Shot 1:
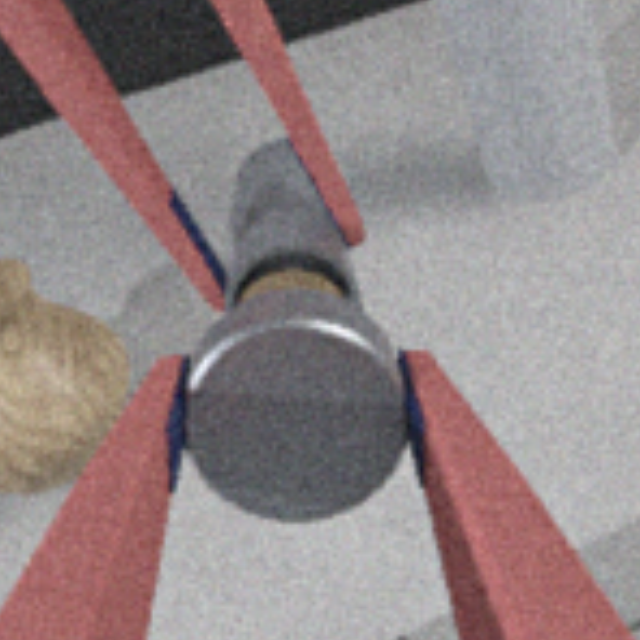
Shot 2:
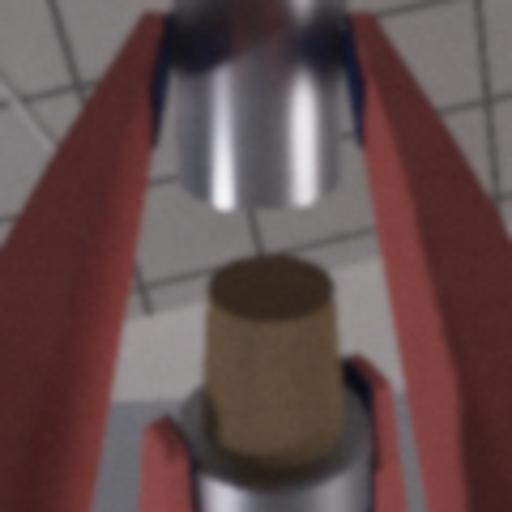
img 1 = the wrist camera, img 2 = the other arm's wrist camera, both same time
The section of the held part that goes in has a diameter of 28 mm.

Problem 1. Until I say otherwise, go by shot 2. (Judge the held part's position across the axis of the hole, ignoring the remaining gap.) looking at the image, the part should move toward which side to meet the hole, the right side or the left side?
the left side
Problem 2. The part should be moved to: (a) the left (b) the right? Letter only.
a
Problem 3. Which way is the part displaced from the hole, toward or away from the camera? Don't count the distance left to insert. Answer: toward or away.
toward
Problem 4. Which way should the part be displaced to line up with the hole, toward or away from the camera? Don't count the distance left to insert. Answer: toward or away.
away
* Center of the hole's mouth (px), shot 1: x=293, y=310
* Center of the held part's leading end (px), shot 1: x=292, y=326
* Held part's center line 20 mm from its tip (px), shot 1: x=293, y=365
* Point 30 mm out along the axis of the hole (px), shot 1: x=295, y=363
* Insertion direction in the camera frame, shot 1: [0.00, -0.34, 0.94]
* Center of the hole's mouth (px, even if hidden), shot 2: x=259, y=171
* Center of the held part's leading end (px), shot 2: x=270, y=286
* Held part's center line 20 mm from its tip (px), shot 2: x=271, y=378
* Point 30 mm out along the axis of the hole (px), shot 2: x=261, y=311
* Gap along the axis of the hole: 21.7 mm
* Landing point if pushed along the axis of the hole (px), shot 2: x=269, y=181
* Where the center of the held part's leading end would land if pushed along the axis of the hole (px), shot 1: x=291, y=290
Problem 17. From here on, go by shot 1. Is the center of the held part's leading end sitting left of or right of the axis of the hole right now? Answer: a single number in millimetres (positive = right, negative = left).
-0.3
